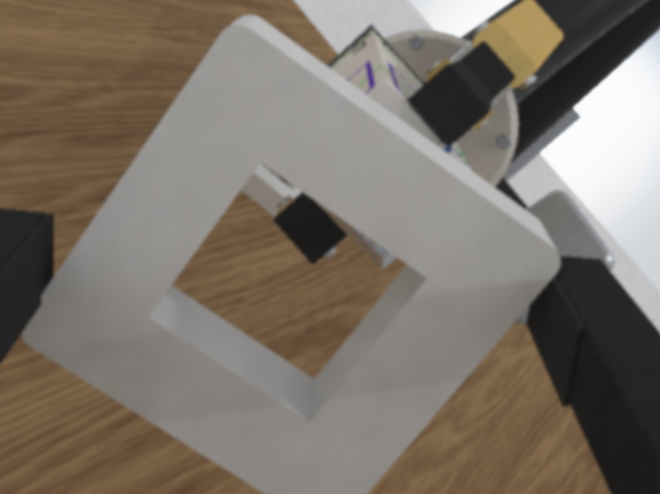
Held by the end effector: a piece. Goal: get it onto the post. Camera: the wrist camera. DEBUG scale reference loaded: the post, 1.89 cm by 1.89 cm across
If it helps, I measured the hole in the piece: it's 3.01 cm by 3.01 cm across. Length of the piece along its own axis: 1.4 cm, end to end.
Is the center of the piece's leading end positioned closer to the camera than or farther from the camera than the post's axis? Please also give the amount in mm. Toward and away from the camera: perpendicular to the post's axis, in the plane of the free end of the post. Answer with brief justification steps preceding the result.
Leading end at (293, 264), post at (386, 202)
Gap along the axis ≈ 10.9 mm
Pushed straight on, it lands at (296, 241)
Its miss has a component of 37.2 px farther from the camera
Scale that way ≈ 5.41 px/mm
Offset = 37.2 / 5.41 = 6.9 mm
Answer: farther, 6.9 mm
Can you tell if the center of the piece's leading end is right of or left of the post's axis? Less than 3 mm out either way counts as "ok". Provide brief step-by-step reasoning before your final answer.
Leading end at (293, 264), post at (386, 202)
Gap along the axis ≈ 10.9 mm
Pushed straight on, it lands at (296, 241)
Its miss has a component of 91.4 px left
Scale that way ≈ 5.73 px/mm
Offset = 91.4 / 5.73 = 16.0 mm
Answer: left
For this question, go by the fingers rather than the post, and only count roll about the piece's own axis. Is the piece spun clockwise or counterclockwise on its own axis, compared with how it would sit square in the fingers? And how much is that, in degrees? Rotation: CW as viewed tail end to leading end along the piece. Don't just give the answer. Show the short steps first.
Across its leading end, its midline runs from (139, 160) to (437, 362)
Square in the fingers, that would run from (111, 246) to (473, 281)
So it's rolled about 31° clockwise
Answer: clockwise, 31°
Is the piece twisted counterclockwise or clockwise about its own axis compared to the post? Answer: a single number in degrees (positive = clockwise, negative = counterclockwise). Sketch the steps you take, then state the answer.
Across its leading end, its midline runs from (139, 160) to (437, 362)
Matched to the post, that would run from (163, 132) to (413, 385)
So it's rolled about 11° counterclockwise
Answer: -11
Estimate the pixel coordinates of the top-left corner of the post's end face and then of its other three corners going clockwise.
(326, 200), (390, 144), (447, 205), (383, 259)
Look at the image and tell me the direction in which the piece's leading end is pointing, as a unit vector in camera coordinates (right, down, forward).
[0.02, -0.28, 0.96]
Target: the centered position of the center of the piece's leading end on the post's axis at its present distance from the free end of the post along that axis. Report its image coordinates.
(390, 223)
